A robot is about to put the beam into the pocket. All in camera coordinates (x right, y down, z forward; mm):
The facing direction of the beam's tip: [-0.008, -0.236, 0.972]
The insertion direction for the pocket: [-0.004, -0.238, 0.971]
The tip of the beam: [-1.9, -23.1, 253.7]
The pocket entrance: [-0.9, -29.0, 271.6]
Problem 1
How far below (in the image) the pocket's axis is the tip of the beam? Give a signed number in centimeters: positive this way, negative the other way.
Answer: 0.14
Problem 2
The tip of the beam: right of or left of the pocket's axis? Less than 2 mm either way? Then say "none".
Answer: none
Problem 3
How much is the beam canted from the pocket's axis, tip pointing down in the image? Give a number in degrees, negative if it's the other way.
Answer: 0
